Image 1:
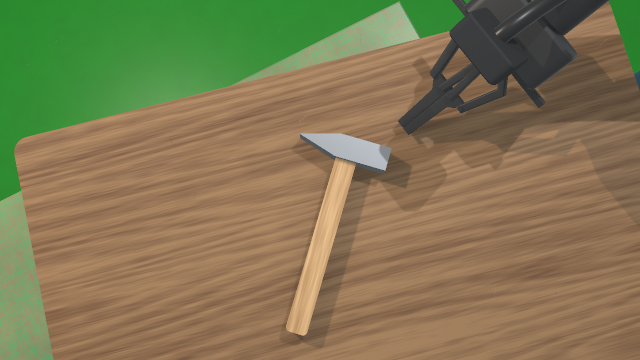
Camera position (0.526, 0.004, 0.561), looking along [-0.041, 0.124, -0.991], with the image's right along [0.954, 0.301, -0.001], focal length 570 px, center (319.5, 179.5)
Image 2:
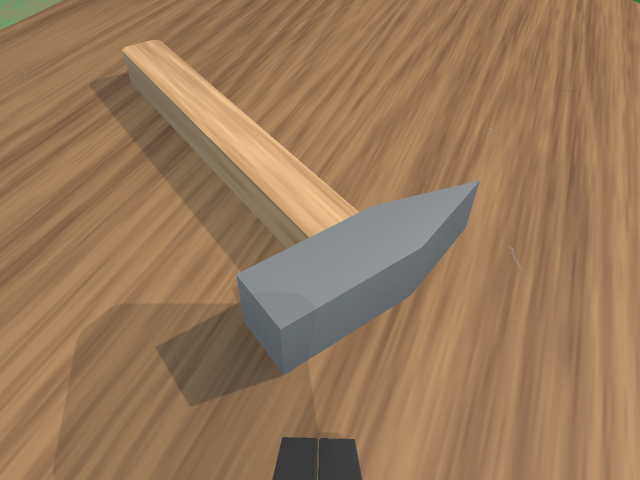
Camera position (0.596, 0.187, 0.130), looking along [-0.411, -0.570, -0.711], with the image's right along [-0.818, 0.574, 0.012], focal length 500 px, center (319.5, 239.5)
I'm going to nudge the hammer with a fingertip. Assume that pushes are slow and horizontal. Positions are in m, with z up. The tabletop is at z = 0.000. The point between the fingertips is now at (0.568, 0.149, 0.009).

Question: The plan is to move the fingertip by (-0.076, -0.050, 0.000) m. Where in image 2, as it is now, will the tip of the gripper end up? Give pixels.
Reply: (411, 216)

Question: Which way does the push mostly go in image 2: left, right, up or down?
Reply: up

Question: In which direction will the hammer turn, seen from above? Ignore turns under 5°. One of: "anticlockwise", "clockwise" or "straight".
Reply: anticlockwise

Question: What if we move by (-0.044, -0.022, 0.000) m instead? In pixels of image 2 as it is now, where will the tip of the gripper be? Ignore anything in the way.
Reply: (398, 309)

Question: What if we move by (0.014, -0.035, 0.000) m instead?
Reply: (199, 378)
